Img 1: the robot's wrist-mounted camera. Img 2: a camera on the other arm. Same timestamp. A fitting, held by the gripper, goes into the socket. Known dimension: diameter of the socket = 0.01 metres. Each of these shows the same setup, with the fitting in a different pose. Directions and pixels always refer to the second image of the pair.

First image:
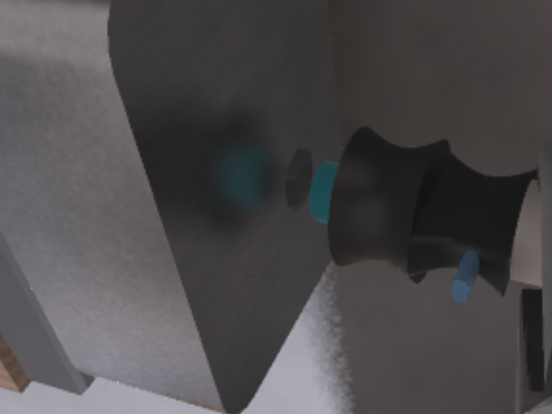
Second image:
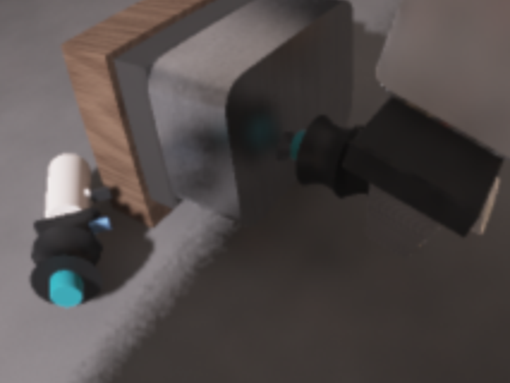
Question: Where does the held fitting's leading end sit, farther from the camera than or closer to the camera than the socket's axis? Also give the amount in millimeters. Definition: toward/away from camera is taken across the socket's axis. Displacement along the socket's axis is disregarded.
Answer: 1.2 mm closer

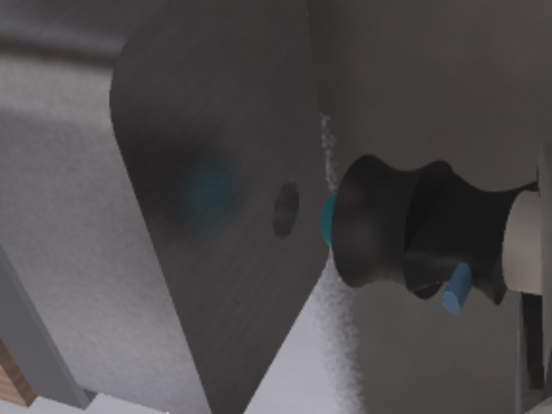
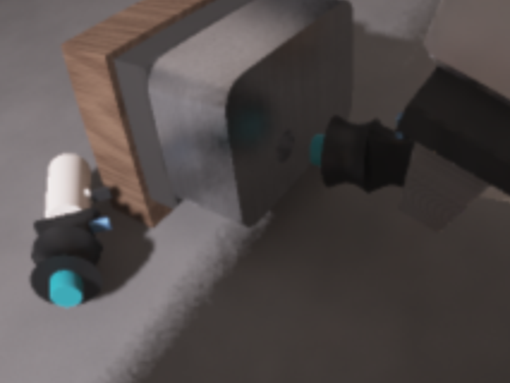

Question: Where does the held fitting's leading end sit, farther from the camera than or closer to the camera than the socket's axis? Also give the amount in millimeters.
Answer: 0.3 mm farther

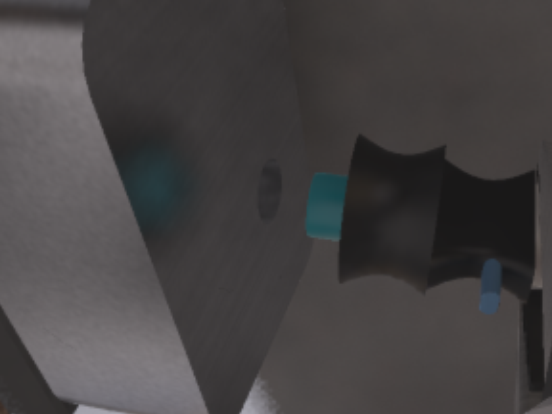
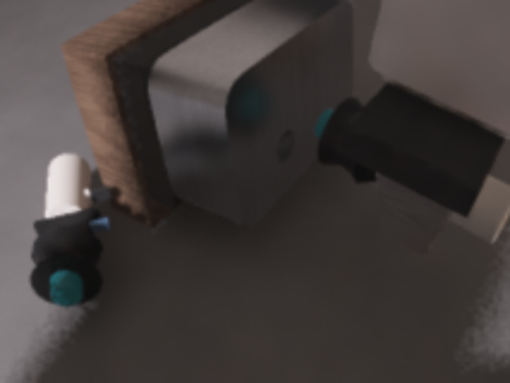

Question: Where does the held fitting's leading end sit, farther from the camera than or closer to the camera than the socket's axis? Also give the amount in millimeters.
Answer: 1.0 mm closer

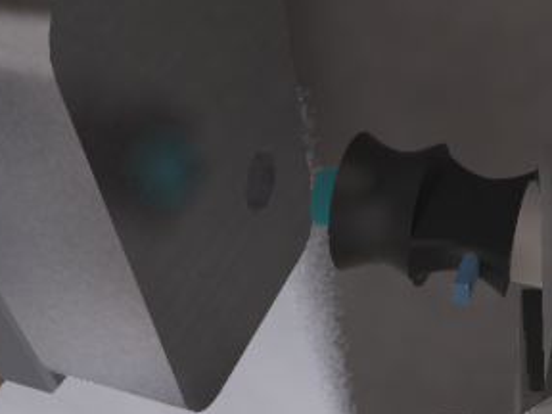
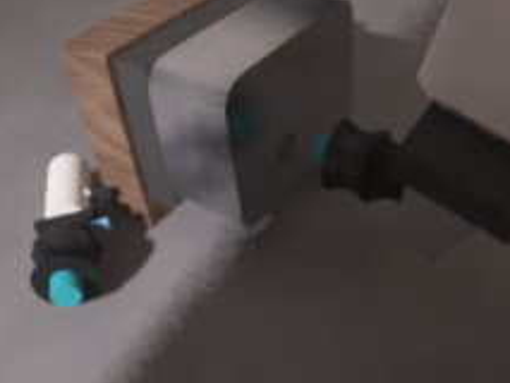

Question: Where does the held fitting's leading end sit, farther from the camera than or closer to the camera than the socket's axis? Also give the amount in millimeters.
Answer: 0.6 mm closer

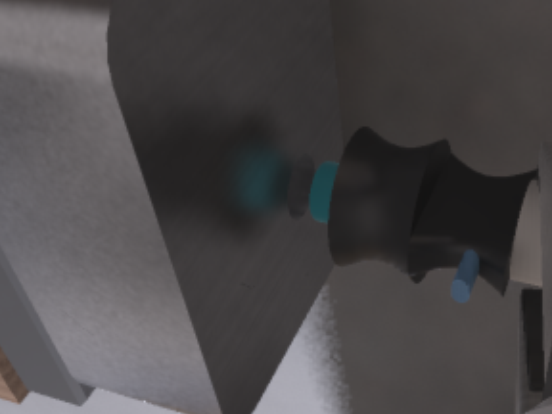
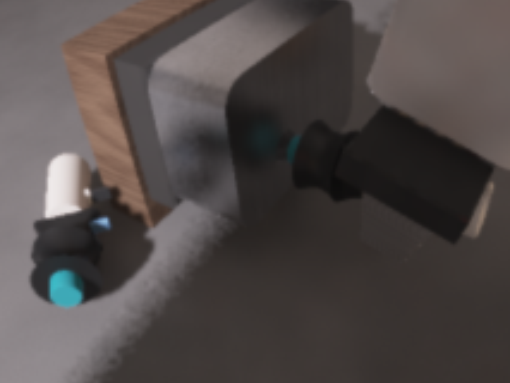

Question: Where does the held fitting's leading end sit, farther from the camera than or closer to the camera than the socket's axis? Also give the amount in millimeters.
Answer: 0.0 mm

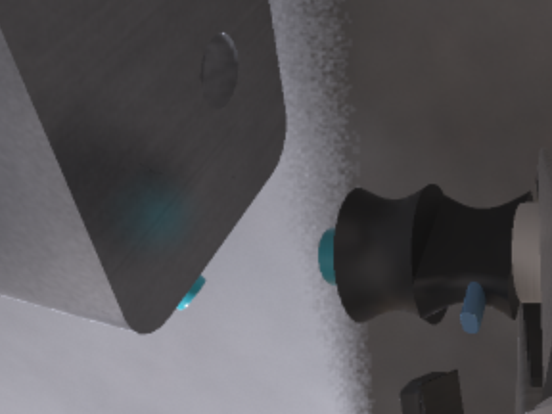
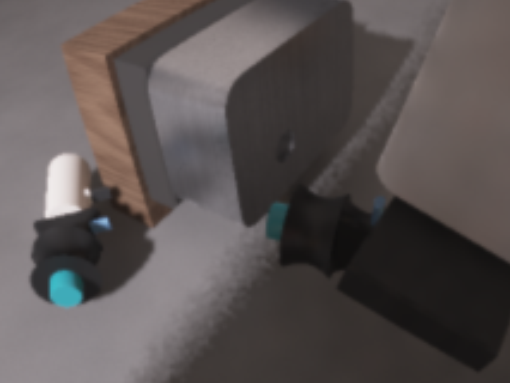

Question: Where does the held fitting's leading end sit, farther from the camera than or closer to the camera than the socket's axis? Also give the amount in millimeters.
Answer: 21.5 mm closer
